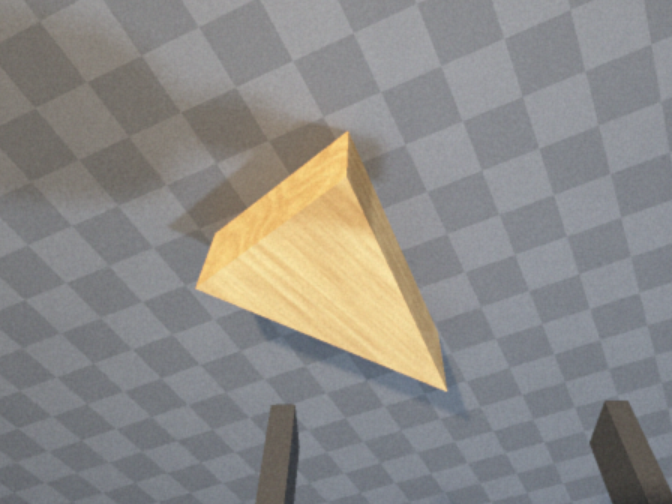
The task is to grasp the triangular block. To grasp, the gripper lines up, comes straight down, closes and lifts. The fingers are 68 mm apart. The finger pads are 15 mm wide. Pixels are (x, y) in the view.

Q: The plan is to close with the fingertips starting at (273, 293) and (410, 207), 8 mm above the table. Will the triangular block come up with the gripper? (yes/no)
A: yes
